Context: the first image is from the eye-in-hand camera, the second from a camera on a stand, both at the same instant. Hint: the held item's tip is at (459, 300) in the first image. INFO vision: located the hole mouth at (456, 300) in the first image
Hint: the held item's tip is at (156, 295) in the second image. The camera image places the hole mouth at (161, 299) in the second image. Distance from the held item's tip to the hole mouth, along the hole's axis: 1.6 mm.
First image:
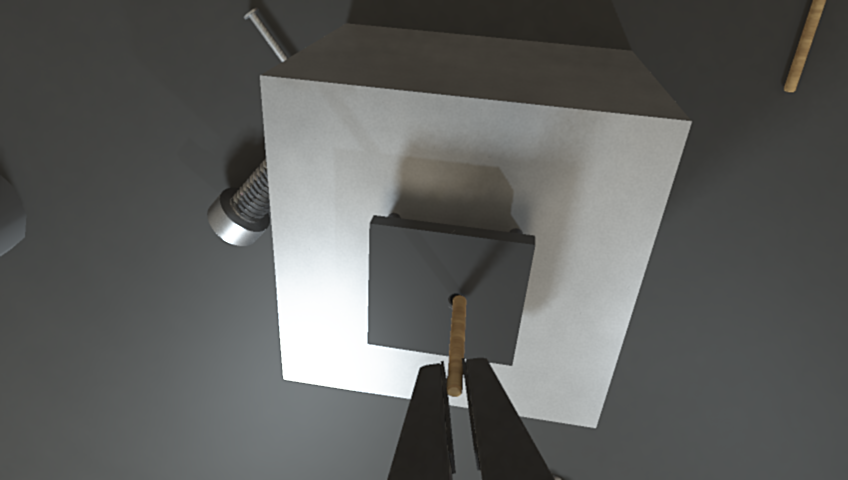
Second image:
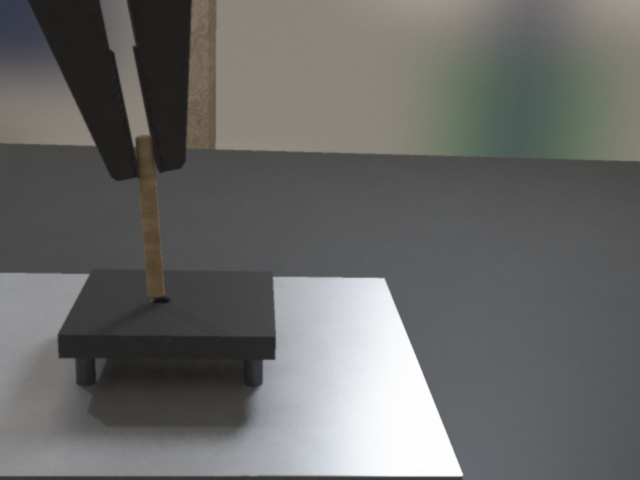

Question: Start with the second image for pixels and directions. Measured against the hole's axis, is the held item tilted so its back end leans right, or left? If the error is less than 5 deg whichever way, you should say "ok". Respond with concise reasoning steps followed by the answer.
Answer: Tip at (156, 295)
30 mm back along its center line: (147, 189)
If it were straight, that would be at (154, 188)
The difference has a component of 6.7 px left
At about 3.87 px/mm, that's 6.7 / 3.87 = 1.7 mm
Its back end leans asin(1.7 / 30) = 3° that way, so its tip points right
So: ok
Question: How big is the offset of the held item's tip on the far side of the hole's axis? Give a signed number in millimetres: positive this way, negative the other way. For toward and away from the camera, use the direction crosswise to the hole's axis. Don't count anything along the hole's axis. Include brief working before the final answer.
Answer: The second image: tip at (156, 295), hole at (161, 299)
The first image: tip at (459, 300), hole at (456, 300)
Let g be the gap along the axis, d the offset away from the second image's camera, and s the offset to the right in the second image
s ≈ -1.3 mm
In the second image it looks 1.1 mm out along the axis: 0.94 g + 0.35 d = 1.1
In the first image it looks -0.1 mm out along the axis: 0.59 g + 0.8 d + 0.12 s = -0.1
Solving: g = 1.6 mm, d = -1.1 mm
So: -1.1
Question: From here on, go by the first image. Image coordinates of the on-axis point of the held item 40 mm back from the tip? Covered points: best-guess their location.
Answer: (454, 381)
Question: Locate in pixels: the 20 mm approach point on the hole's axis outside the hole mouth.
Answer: (450, 337)
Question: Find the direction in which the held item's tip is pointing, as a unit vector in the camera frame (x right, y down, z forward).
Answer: [0.09, -0.47, 0.88]
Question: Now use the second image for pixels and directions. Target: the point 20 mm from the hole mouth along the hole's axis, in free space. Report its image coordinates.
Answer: (160, 229)
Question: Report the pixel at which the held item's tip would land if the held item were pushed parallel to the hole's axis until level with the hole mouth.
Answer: (156, 301)
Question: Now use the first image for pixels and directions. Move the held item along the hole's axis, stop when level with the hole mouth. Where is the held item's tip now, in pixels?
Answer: (460, 297)
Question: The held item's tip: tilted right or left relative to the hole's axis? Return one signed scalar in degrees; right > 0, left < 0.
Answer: -3
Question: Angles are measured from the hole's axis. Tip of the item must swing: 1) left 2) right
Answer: 2
